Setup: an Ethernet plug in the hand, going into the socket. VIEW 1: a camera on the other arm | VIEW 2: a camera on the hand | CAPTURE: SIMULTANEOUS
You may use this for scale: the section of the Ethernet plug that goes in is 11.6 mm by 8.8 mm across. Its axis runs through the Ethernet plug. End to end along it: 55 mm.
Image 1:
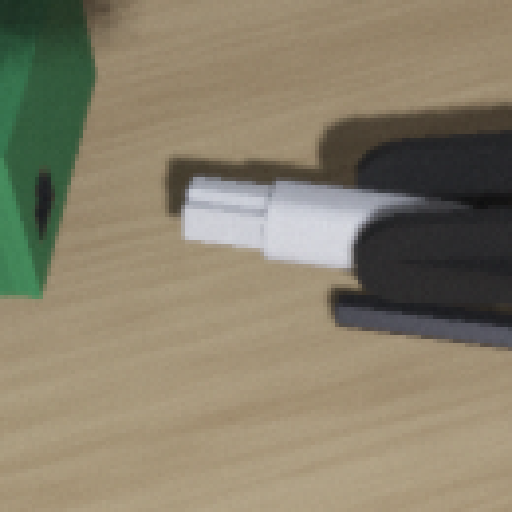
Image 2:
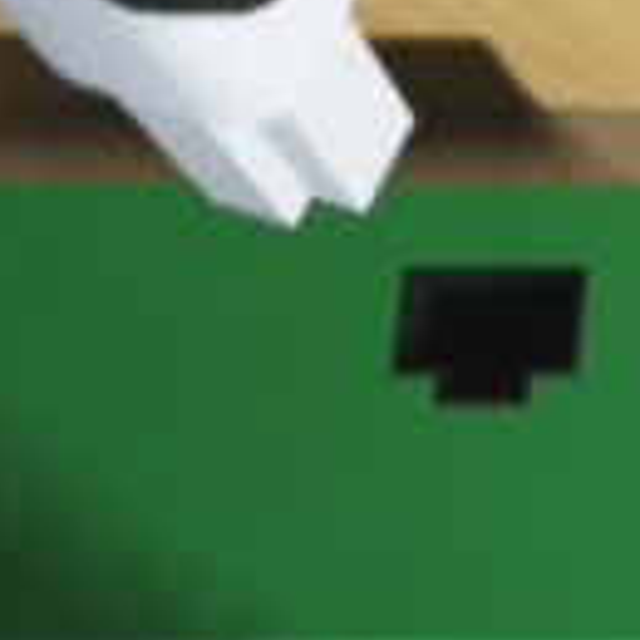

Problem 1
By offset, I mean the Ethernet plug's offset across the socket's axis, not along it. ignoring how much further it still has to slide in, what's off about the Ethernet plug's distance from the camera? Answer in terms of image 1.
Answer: it's too far

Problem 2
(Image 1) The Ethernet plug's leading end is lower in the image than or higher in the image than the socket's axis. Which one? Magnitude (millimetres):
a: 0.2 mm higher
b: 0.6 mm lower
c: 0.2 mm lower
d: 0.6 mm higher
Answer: b

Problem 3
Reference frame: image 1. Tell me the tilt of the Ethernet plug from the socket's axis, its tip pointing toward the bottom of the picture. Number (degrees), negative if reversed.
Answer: -6

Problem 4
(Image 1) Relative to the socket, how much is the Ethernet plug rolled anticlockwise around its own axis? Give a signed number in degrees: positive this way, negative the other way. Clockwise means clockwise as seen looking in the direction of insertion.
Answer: -17
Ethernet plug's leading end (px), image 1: [190, 209]
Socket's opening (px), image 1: [44, 204]
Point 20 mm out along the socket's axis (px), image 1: [151, 205]
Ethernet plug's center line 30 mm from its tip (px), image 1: [348, 228]
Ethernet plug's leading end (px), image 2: [297, 137]
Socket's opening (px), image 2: [490, 320]
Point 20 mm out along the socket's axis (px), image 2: [378, 226]
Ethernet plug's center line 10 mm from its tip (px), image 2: [236, 57]
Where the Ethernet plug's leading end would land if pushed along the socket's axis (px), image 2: [460, 278]
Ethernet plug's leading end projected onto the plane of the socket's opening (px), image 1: [50, 207]

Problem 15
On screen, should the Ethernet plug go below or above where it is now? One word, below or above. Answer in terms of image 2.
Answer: below

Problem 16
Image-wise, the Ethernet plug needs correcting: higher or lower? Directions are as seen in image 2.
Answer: Lower
